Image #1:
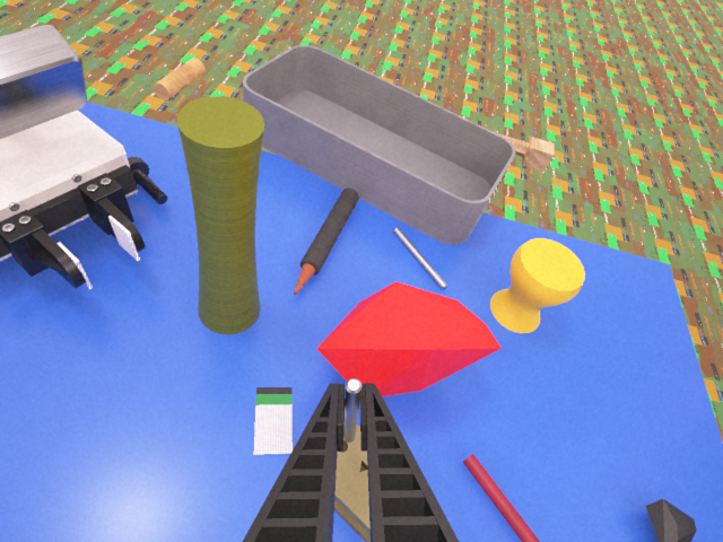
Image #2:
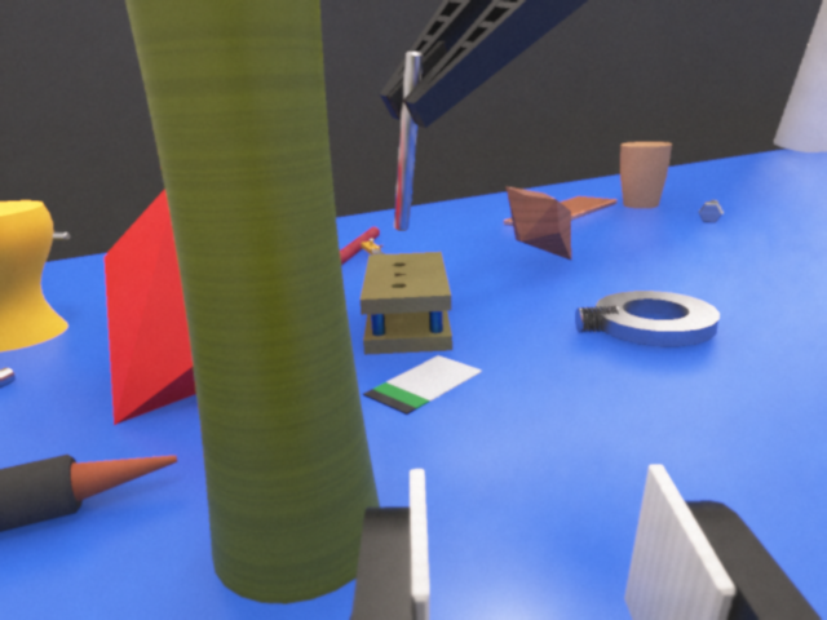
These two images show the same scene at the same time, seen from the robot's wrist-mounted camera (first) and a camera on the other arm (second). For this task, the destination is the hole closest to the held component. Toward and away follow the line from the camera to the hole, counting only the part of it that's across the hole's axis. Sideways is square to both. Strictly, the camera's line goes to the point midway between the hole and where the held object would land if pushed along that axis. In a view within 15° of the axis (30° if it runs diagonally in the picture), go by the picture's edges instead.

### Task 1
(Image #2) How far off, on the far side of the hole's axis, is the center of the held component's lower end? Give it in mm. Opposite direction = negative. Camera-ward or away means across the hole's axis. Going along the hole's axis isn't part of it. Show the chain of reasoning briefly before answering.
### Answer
Image #2: bottom at (401, 229), hole at (398, 285)
Image #1: bottom at (349, 436), hole at (342, 446)
Let g be the gap along the axis, d the offset away from image #2's camera, and s the offset to the right in image #2
s ≈ 2.0 mm
In image #2 it looks 20.0 mm out along the axis: 0.95 g + 0.31 d = 20.0
In image #1 it looks 1.0 mm across the axis (right is positive): 0.97 d - 0.25 s = 1.0
Solving: g = 20.5 mm, d = 1.5 mm
=> 1.5

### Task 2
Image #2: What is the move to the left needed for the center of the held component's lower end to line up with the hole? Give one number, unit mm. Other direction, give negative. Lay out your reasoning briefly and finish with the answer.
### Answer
Bottom at (401, 229), hole at (398, 285)
Gap along the axis ≈ 20.6 mm
Pushed straight in, it lands at (404, 284)
Its miss has a component of 5.4 px to the right
Scale that way ≈ 2.71 px/mm
Offset = 5.4 / 2.71 = 2.0 mm
=> 2.0

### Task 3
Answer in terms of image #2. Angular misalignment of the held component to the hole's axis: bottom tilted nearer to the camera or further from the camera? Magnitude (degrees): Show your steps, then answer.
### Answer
If it were straight, the held component would be seen about 77° from end-on
It's seen about 73° from end-on
Its tail end leans 77 - 73 = 4° nearer to the camera, so its bottom points further from the camera
=> 4° further

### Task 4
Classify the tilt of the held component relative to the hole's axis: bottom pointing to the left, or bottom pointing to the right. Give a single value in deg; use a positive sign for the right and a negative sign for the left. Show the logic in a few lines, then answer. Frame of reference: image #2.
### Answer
Bottom at (401, 229)
50 mm back along its center line: (412, 81)
If it were straight, that would be at (392, 80)
The difference has a component of 19.0 px to the right
At about 3.06 px/mm, that's 19.0 / 3.06 = 6.2 mm
Its tail end leans asin(6.2 / 50) = 7° that way, so its bottom points to the left
=> -7
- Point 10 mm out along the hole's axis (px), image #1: (345, 439)
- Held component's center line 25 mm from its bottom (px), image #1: (350, 417)
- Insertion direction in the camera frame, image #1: [-0.19, 0.61, 0.77]
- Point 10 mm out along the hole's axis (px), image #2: (397, 259)
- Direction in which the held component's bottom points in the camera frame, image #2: [-0.08, 0.91, 0.42]
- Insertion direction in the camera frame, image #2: [0.05, 0.94, 0.35]
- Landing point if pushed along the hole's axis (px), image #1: (341, 451)

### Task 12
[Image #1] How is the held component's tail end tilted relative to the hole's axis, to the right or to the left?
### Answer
Left

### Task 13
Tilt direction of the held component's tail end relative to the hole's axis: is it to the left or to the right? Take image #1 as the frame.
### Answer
Left
